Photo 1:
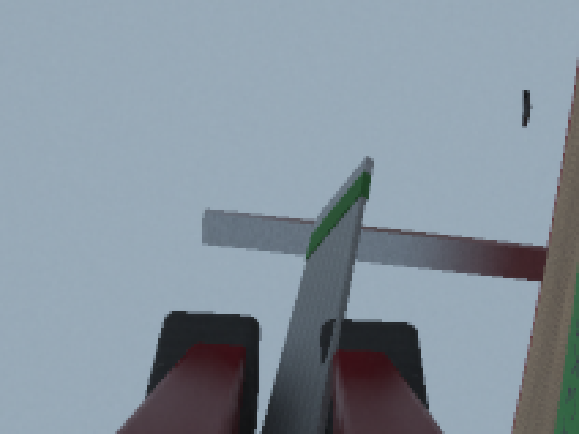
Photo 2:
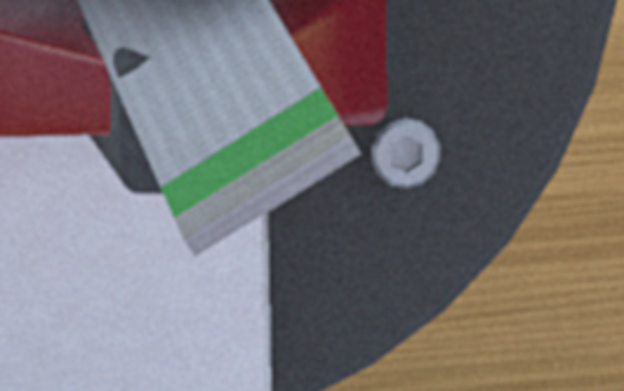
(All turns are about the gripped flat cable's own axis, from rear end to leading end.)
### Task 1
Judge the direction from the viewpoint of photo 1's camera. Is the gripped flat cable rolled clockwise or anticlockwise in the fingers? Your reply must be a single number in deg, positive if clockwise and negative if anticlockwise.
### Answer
31
